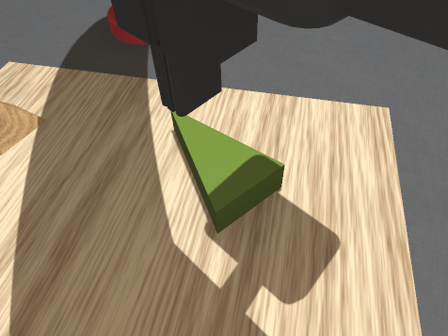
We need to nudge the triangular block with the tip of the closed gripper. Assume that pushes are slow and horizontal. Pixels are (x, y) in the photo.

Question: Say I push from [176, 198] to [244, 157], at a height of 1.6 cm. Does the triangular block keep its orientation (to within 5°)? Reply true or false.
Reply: false
